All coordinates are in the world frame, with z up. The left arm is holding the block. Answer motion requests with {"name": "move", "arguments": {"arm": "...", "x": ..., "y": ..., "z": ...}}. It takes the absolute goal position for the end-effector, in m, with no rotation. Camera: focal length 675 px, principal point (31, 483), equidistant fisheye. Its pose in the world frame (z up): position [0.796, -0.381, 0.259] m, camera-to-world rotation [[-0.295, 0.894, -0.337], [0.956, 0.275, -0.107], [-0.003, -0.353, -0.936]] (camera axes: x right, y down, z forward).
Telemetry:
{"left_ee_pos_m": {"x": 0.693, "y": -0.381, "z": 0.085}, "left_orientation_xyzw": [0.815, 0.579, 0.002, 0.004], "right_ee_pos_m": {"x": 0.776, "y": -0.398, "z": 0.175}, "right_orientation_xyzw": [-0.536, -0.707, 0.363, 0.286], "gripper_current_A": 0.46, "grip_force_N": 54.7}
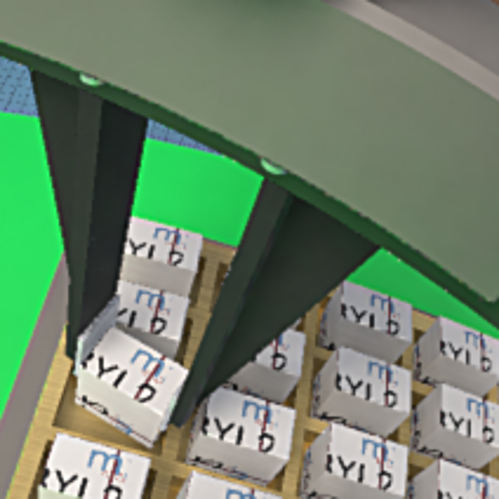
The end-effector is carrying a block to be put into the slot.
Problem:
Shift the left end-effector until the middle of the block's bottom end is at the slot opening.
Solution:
{"name": "move", "arguments": {"arm": "left", "x": 0.695, "y": -0.384, "z": 0.085}}
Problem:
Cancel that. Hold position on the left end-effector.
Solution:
{"name": "move", "arguments": {"arm": "left", "x": 0.693, "y": -0.381, "z": 0.085}}
